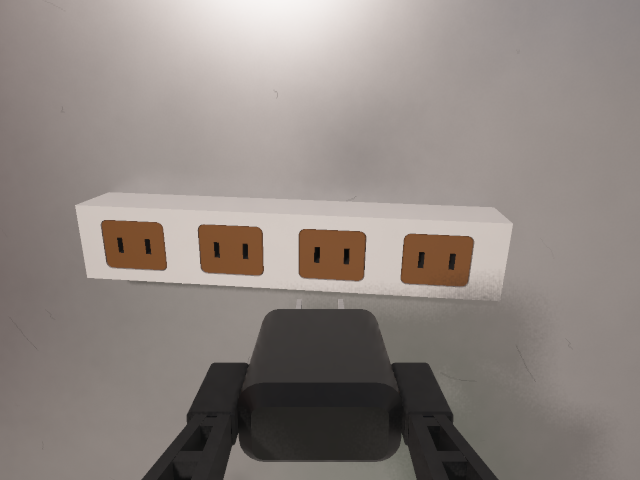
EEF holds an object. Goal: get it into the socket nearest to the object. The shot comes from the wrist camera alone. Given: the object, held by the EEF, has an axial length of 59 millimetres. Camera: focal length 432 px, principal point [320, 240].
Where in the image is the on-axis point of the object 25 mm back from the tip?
[319, 345]
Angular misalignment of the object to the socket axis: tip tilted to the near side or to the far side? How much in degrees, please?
6° to the far side
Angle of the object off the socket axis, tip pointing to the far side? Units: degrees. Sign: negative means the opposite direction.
6
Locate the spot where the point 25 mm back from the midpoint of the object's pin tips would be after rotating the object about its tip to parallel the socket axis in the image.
[310, 352]
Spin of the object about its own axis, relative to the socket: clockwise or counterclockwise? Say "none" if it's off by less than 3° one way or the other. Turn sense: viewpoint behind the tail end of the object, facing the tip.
none
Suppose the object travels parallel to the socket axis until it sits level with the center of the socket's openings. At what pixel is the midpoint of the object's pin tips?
[331, 251]
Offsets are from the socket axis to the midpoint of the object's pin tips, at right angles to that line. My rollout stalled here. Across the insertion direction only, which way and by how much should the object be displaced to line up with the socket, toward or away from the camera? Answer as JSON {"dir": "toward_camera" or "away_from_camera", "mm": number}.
{"dir": "away_from_camera", "mm": 2.0}
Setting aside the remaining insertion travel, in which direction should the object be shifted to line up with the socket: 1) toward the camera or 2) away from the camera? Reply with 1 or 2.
2
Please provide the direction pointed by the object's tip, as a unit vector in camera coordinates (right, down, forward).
[0.00, -0.23, 0.97]
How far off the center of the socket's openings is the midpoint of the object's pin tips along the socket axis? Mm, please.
52.0 mm
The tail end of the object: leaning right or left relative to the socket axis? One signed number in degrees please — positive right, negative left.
4
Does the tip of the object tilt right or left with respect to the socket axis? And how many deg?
4° left
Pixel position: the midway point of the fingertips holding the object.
[319, 376]
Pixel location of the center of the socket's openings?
[331, 255]
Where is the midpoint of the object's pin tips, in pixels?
[319, 307]
